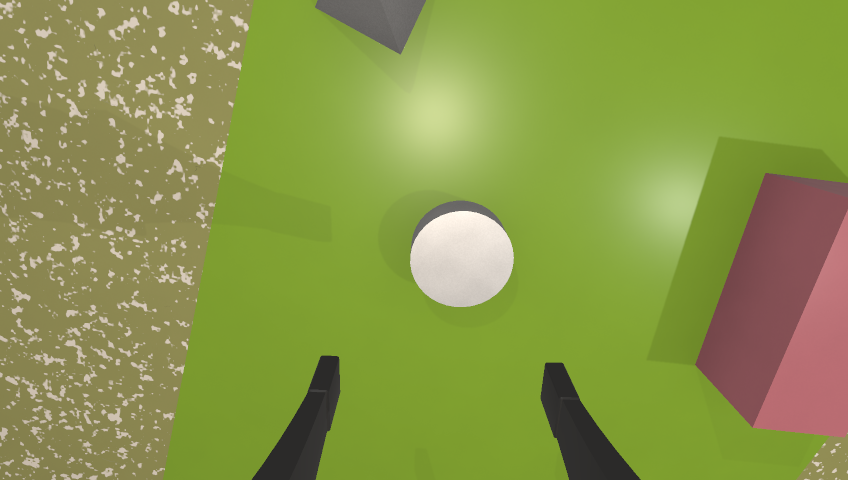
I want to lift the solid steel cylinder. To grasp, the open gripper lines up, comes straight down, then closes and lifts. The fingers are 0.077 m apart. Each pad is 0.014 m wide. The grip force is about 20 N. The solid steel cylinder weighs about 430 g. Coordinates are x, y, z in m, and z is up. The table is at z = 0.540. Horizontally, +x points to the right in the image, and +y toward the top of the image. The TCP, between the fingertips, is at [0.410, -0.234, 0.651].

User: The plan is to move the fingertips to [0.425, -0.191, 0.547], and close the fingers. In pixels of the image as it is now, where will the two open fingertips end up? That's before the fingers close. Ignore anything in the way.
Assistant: [394, 197] and [532, 201]

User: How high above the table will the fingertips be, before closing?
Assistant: 0.007 m

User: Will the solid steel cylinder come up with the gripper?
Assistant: No.
